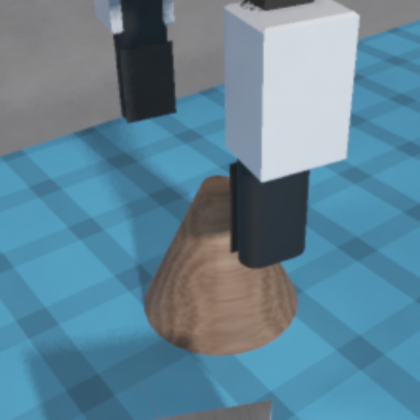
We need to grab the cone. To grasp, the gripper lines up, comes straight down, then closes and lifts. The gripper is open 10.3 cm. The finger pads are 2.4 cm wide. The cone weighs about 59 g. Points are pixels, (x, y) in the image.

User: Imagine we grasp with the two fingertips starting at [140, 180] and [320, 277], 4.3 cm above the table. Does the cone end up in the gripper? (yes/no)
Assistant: yes
